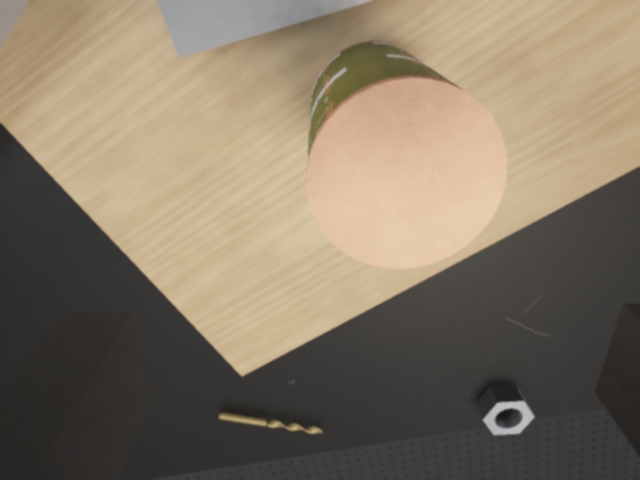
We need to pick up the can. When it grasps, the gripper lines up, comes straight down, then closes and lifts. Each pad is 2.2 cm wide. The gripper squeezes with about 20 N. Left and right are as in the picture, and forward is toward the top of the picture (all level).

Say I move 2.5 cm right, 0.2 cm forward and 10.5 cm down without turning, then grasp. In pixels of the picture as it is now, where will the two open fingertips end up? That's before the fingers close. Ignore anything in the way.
(293, 169) and (528, 165)

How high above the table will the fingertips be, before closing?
9.4 cm

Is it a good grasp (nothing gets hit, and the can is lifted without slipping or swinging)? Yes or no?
Yes

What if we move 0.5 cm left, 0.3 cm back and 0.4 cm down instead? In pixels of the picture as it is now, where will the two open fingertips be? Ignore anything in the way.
(126, 353) and (566, 346)

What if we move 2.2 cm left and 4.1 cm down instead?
(109, 254) and (444, 249)

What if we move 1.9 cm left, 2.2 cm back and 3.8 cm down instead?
(131, 327) and (447, 323)

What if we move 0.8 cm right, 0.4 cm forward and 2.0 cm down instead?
(204, 283) and (599, 276)
